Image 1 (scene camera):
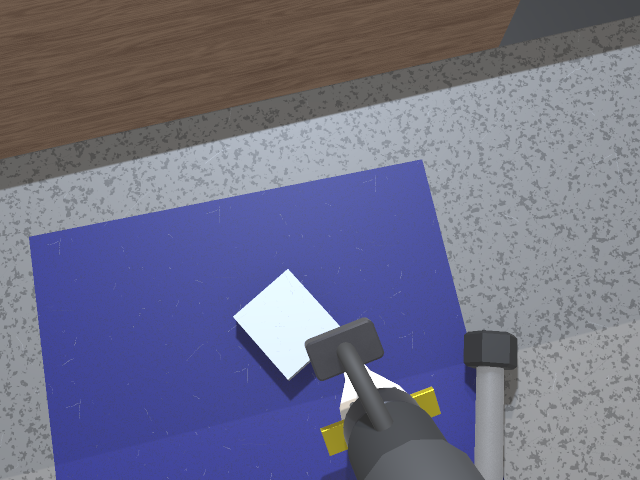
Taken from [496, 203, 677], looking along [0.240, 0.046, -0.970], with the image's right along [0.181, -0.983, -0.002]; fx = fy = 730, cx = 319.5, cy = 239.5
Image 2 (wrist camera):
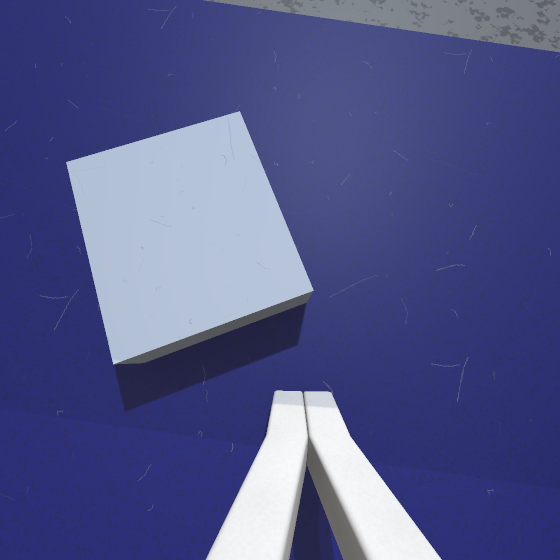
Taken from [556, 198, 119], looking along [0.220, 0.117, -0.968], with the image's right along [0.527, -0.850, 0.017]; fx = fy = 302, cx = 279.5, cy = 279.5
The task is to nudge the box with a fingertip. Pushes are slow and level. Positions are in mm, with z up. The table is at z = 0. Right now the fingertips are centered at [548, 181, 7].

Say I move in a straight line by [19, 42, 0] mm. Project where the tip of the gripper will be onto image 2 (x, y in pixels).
[232, 297]

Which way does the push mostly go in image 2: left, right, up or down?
up

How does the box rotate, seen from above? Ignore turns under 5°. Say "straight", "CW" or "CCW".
straight

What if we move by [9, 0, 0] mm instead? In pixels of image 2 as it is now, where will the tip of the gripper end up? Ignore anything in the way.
[315, 381]

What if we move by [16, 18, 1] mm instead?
[281, 338]

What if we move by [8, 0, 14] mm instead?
[319, 390]

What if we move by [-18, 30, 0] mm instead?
[199, 405]
